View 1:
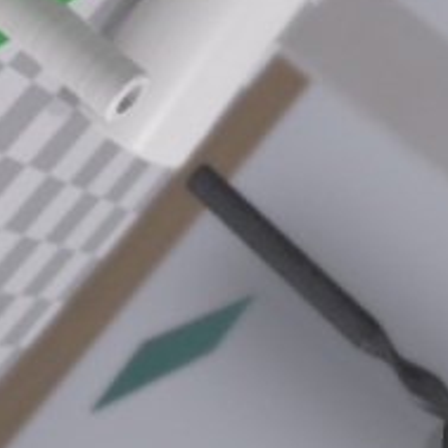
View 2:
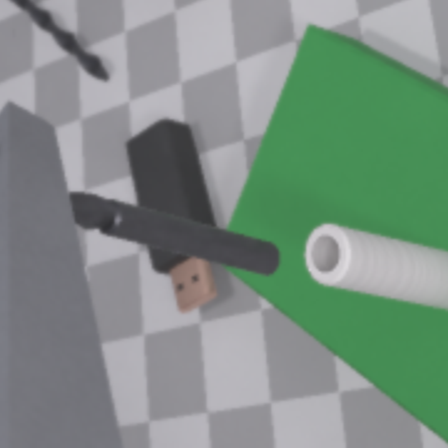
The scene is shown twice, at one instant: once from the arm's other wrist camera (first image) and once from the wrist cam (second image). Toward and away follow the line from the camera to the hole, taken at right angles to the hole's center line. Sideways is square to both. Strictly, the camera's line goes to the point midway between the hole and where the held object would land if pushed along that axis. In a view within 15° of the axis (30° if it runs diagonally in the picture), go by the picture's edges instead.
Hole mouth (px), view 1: (130, 98)
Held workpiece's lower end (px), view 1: (194, 173)
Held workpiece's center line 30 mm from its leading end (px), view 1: (386, 352)
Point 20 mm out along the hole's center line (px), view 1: (256, 204)
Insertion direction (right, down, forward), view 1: [-0.78, -0.60, 0.19]
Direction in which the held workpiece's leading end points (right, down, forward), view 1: [-0.75, -0.64, 0.18]
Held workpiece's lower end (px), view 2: (269, 259)
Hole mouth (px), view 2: (325, 253)
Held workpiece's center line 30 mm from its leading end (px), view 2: (91, 212)
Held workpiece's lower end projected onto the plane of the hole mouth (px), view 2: (339, 273)
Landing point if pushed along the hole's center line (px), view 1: (114, 106)

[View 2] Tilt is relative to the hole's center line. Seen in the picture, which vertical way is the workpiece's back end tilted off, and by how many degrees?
Up, 2°

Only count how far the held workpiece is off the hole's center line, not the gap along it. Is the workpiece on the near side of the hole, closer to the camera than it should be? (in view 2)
Yes

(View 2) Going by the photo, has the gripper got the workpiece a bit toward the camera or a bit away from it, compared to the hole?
A bit toward the camera, 3 mm.

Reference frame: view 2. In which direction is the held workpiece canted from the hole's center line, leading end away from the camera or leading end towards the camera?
Away

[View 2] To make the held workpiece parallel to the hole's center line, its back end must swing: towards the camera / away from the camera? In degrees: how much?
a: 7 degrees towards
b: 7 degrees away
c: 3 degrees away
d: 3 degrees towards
c
